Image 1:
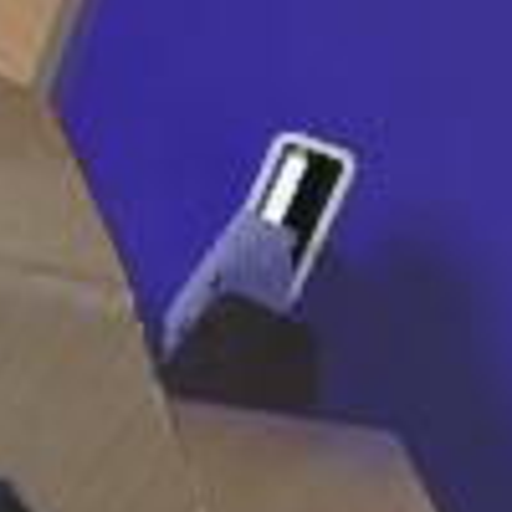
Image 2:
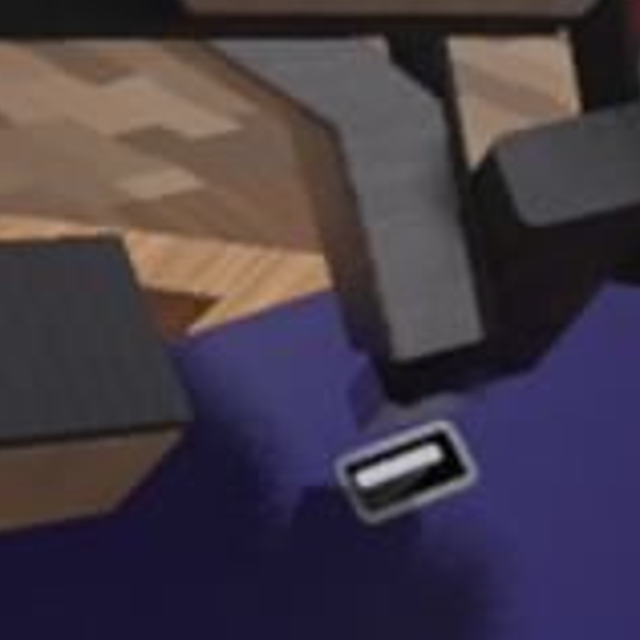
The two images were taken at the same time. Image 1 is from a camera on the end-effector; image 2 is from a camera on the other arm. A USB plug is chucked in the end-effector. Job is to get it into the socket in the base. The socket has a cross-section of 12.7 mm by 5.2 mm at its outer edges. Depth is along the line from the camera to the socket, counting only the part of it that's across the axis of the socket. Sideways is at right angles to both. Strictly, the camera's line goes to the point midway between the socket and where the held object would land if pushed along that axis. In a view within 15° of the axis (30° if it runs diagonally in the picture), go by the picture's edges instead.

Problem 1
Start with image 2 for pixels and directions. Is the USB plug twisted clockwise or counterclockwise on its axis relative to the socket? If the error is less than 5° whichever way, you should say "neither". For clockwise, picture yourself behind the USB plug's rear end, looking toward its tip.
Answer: clockwise

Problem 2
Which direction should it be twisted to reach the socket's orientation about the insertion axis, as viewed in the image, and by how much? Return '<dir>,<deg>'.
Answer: counterclockwise,8

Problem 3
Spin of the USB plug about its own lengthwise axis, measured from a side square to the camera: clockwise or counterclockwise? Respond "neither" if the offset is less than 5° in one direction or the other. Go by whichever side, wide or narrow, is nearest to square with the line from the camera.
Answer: clockwise

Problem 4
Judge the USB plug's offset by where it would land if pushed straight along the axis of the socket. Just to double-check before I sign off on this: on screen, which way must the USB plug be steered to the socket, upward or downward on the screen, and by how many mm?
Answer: Downward, 4.6 mm

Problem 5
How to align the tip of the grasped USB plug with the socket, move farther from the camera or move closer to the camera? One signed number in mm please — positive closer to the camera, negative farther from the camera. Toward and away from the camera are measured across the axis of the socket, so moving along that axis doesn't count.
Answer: -0.4

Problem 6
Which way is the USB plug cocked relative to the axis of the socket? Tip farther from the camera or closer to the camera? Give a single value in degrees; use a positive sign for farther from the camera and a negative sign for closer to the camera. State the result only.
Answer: 11
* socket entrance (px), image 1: [285, 219]
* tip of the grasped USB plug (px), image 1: [229, 270]
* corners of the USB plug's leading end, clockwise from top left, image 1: [243, 203], [295, 229], [217, 334], [166, 310]
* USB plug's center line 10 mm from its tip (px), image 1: [222, 356]
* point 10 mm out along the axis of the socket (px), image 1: [291, 277]
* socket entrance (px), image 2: [406, 470]
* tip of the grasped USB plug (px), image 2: [410, 397]
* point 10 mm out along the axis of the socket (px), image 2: [455, 425]
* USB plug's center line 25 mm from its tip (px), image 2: [492, 291]
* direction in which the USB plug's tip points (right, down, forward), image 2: [-0.28, 0.50, 0.82]
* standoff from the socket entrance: 8.5 mm
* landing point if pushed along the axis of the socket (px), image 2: [370, 436]
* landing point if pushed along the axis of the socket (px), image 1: [227, 222]
